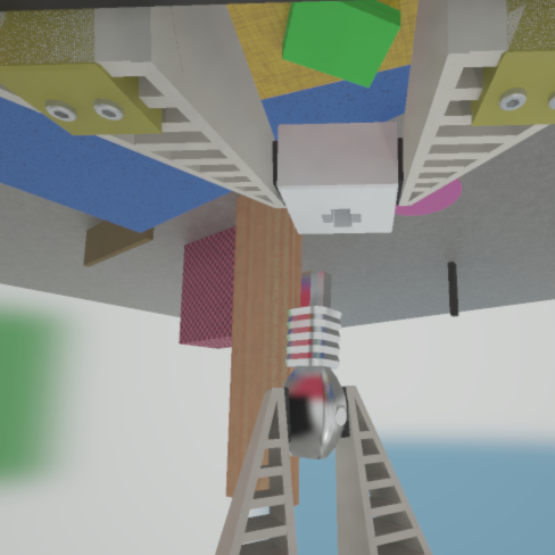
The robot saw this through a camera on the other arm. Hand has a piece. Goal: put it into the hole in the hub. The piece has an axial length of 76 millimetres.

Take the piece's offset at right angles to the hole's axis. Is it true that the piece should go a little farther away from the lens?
No

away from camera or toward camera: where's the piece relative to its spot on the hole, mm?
away from camera, 25 mm

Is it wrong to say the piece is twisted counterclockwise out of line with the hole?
No

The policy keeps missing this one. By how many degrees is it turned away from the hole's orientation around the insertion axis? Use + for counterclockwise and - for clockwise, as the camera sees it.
31°

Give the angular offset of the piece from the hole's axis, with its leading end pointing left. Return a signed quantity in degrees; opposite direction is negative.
-2

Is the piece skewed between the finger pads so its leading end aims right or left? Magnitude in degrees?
4° right

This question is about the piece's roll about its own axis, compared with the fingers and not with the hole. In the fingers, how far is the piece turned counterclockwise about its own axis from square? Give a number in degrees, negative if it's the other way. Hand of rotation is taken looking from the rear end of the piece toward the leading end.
-31

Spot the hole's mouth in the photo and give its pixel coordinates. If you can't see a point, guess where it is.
(341, 218)

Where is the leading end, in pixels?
(316, 275)

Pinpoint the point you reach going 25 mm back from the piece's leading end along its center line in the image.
(314, 331)

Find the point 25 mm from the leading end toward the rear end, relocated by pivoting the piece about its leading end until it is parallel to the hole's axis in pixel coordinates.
(316, 332)

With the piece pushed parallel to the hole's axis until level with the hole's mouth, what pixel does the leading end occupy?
(316, 244)
